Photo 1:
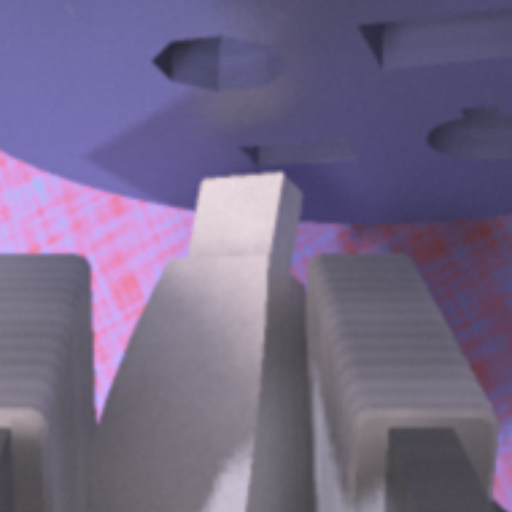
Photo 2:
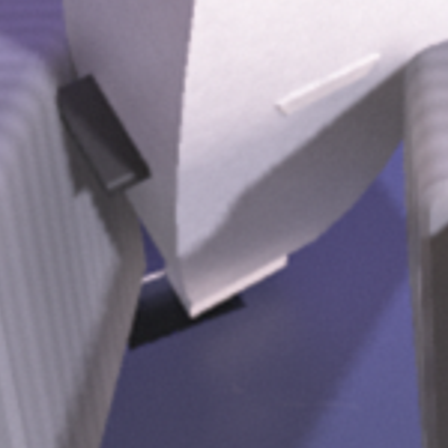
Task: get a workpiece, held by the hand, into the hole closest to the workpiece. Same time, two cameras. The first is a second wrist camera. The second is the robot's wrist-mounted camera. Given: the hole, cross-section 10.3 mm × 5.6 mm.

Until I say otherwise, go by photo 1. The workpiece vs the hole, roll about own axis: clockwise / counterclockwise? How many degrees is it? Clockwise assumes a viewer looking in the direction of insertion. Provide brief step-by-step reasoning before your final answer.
Across its tip, its midline runs from (215, 188) to (291, 182)
Matched to the hole, that would run from (212, 185) to (294, 185)
So it's rolled about 10° counterclockwise
=> 10° counterclockwise
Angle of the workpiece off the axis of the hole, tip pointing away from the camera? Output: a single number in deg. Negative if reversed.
7
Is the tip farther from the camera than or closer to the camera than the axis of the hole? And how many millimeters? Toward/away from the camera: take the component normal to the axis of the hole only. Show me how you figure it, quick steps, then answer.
Photo 1: tip at (252, 185), hole at (298, 153)
Photo 2: tip at (225, 270), hole at (176, 299)
Let g be the gap along the axis, d the offset away from photo 1's camera, and s the offset to the right in photo 1
s ≈ -4.4 mm
In photo 1 it looks 3.2 mm out along the axis: 0.94 g + 0.33 d + 0.01 s = 3.2
In photo 2 it looks 1.3 mm out along the axis: 0.44 g + 0.88 d + 0.18 s = 1.3
Solving: g = 3.2 mm, d = 0.8 mm
=> 0.8 mm farther
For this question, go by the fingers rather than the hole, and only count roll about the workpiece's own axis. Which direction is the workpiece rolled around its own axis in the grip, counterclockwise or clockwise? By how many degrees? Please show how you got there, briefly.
Across its tip, its midline runs from (215, 188) to (291, 182)
Square in the fingers, that would run from (209, 178) to (295, 192)
So it's rolled about 30° counterclockwise
=> 30° counterclockwise
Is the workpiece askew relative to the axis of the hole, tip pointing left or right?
Right
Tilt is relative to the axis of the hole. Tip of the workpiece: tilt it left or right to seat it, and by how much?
Left by 7°
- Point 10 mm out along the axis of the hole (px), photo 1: (295, 253)
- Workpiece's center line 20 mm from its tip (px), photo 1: (218, 380)
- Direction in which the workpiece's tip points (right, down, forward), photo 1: [0.17, -0.95, 0.28]
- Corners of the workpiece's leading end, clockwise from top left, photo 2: (167, 274), (256, 227), (281, 267), (192, 315)
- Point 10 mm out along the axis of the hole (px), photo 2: (163, 245)
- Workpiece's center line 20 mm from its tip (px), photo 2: (238, 172)
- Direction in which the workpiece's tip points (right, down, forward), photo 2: [-0.17, 0.45, 0.88]
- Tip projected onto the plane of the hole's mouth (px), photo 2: (227, 286)
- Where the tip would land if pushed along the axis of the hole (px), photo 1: (254, 154)
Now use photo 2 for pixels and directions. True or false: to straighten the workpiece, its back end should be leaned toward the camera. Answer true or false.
false
